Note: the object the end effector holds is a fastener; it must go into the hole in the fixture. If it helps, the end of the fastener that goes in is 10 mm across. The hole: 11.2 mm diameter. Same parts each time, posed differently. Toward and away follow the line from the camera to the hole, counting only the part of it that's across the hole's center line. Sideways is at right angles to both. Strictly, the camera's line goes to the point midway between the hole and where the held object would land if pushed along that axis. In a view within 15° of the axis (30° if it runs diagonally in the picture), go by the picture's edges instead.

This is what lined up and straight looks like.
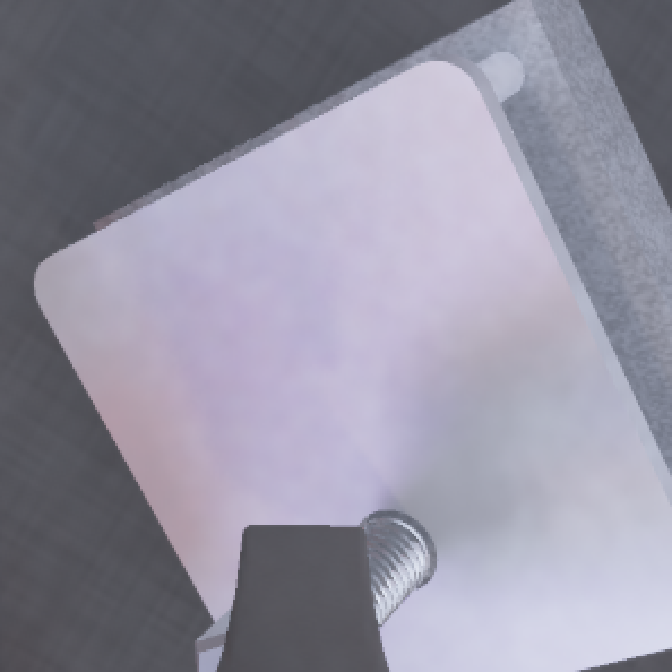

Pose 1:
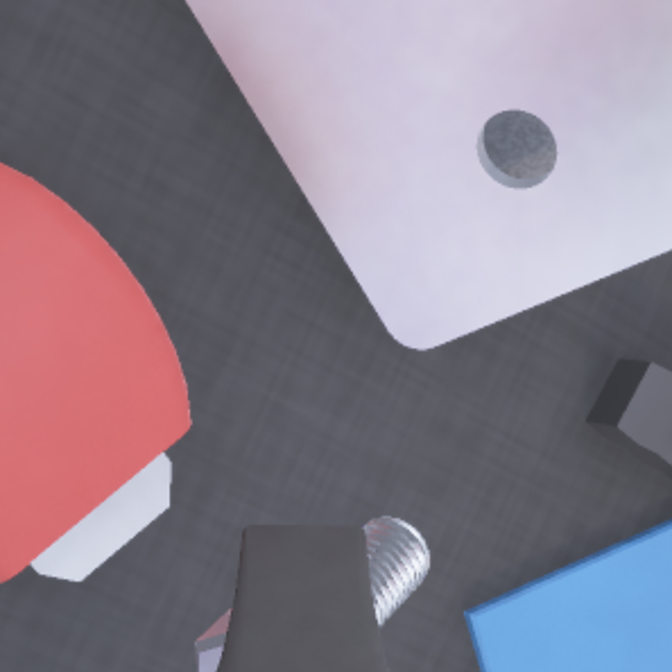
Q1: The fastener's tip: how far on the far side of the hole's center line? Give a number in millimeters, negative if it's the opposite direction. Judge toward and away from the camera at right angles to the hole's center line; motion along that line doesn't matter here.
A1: 26.7
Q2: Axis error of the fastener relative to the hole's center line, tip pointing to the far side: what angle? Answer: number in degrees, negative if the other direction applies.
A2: 3
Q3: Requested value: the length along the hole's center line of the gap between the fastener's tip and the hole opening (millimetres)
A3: 53.4 mm

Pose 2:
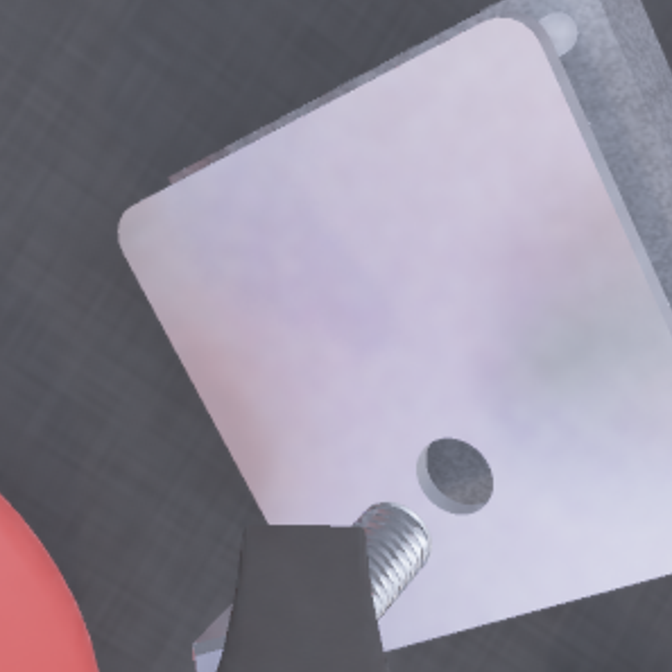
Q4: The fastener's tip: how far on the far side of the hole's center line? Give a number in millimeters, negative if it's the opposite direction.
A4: -3.3
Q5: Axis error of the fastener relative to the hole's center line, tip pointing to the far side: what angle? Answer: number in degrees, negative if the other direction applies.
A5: -4
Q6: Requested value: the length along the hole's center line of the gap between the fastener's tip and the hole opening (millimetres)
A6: 22.1 mm

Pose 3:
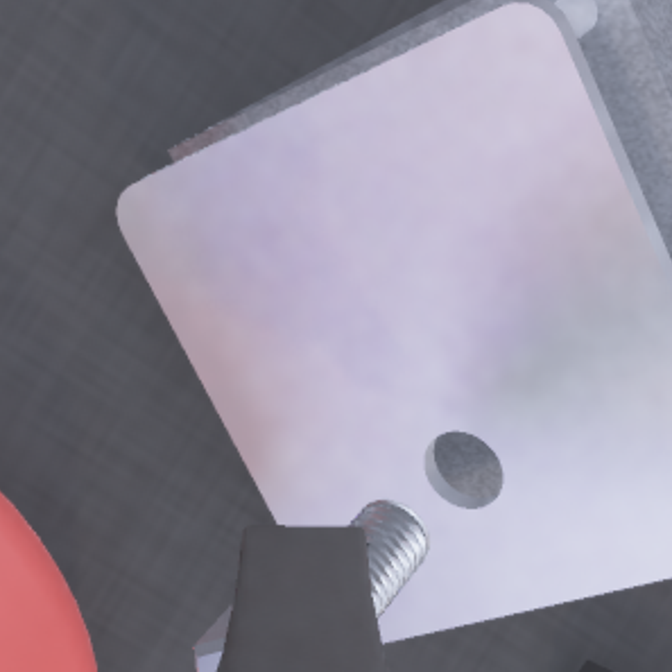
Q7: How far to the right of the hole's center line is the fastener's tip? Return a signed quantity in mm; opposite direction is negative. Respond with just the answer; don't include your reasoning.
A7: -1.2
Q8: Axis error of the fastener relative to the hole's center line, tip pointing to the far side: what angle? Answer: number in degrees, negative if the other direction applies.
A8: -2
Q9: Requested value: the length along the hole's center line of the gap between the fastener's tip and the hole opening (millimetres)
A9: 17.6 mm

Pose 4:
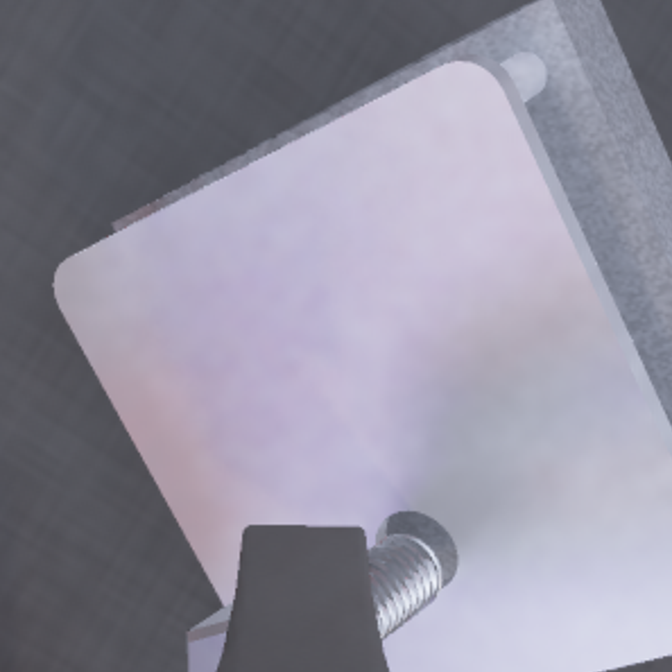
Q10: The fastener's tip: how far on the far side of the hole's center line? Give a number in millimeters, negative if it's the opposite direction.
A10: 1.5
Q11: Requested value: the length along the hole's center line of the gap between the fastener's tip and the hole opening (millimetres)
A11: 1.4 mm

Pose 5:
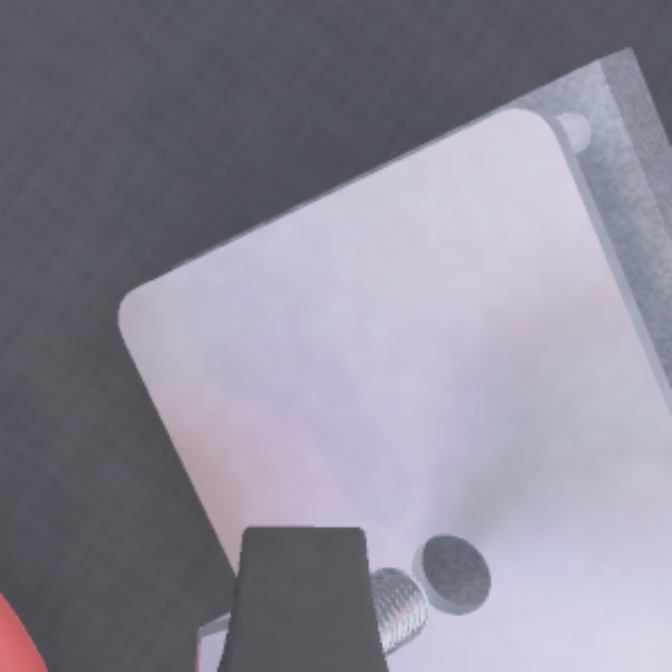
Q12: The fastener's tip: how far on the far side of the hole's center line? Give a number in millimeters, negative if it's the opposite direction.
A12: 1.4
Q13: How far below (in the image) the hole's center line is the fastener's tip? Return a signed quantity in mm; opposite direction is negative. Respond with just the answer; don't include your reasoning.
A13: -2.0
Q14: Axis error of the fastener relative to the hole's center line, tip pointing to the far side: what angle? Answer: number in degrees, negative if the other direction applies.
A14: 6
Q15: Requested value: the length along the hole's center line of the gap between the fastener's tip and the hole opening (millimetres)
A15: 11.6 mm

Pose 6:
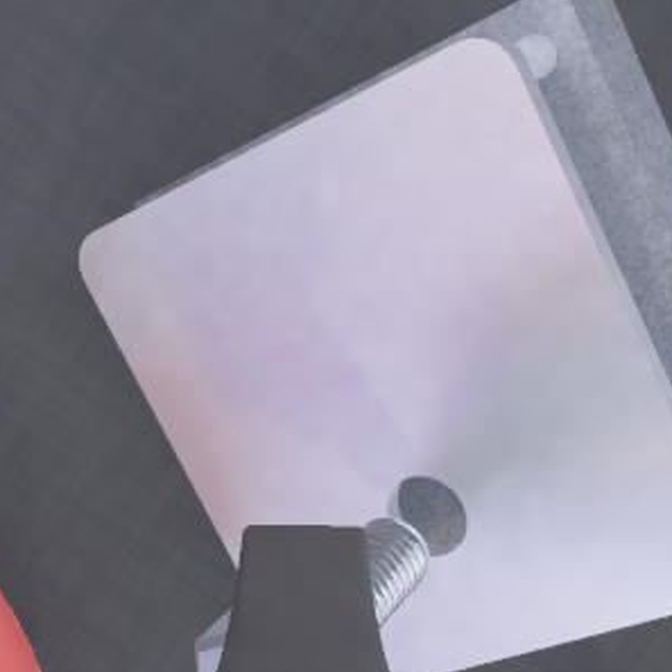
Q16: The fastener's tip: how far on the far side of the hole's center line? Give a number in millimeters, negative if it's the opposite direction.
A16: 0.0
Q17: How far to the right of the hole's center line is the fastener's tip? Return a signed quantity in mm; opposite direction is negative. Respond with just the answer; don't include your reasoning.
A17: 0.3
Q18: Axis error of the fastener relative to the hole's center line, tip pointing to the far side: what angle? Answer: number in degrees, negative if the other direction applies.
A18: -1
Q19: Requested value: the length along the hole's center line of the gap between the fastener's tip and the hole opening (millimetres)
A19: 9.9 mm

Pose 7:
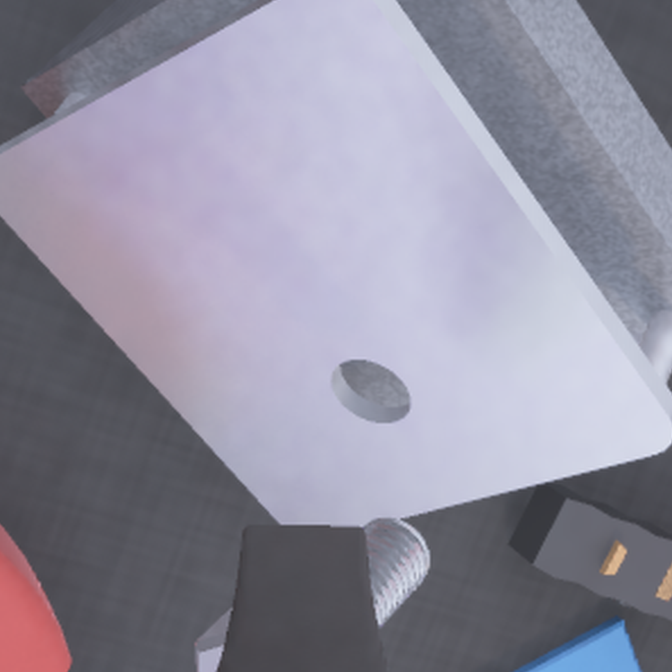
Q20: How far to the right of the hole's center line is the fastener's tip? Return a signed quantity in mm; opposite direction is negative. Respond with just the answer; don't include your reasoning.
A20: 11.8
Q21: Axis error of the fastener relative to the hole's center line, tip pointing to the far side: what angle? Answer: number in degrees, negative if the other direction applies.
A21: 17
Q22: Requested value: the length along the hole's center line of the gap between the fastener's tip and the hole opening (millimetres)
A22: 21.9 mm
